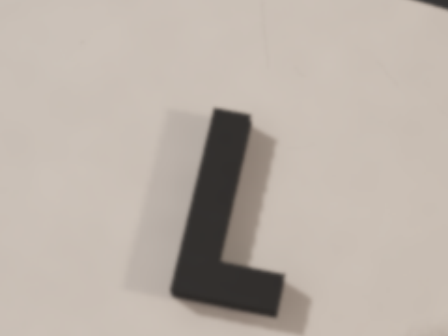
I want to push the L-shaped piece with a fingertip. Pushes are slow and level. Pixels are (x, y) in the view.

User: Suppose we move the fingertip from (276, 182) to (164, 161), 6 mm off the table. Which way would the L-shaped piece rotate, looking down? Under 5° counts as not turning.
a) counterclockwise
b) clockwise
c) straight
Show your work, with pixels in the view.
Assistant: In the view, it goes mostly left.
The center of mass is at (221, 226).
The push's line passes above the center of mass.
Pushing left, above the center of mass, turns it counterclockwise.
Answer: a
